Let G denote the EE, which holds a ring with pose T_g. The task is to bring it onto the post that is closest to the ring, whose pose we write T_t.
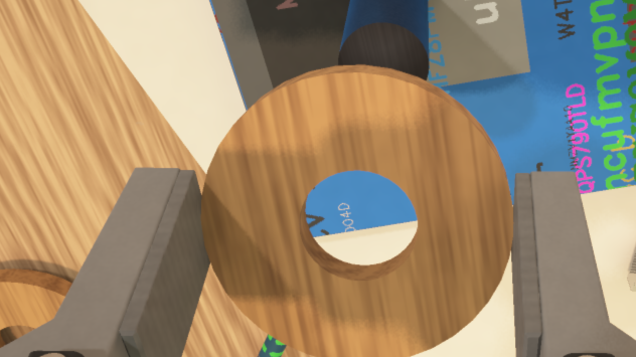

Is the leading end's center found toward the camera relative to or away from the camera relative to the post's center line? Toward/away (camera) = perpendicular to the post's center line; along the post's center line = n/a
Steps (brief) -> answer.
Leading end at (362, 213), post at (383, 65)
Gap along the axis ≈ 37.0 mm
Pushed straight on, it lands at (372, 118)
Its miss has a component of 53.0 px away from the camera
Scale that way ≈ 4.45 px/mm
Offset = 53.0 / 4.45 = 11.9 mm
Answer: away

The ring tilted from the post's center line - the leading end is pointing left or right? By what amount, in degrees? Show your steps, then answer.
Leading end at (362, 213)
10 mm back along its center line: (356, 234)
If it were straight, that would be at (359, 245)
The difference has a component of 3.7 px left
At about 6.18 px/mm, that's 3.7 / 6.18 = 0.6 mm
Its tail end leans asin(0.6 / 10) = 3° that way, so its leading end points right
Answer: 3 deg right

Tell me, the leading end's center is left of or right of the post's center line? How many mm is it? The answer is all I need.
1.2 mm left

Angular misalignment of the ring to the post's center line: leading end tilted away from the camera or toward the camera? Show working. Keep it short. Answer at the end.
Leading end at (362, 213)
10 mm back along its center line: (356, 234)
If it were straight, that would be at (359, 245)
The difference has a component of 10.6 px toward the camera
At about 5.05 px/mm, that's 10.6 / 5.05 = 2.1 mm
Its tail end leans asin(2.1 / 10) = 12° that way, so its leading end points away from the camera
Answer: away
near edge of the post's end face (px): (388, 22)
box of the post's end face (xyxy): [338, 22, 429, 106]
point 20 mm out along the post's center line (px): (379, 109)
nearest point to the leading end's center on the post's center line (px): (375, 153)
